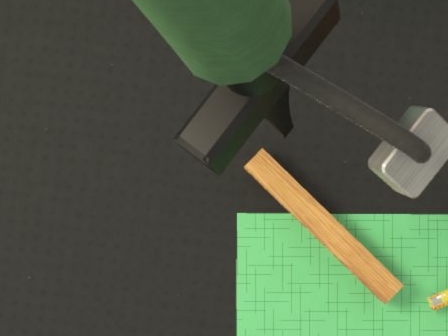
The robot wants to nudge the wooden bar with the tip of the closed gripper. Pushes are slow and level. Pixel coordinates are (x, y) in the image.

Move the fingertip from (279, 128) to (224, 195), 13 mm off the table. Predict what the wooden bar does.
It slides, and turns counterclockwise by about 25° (seen from above).
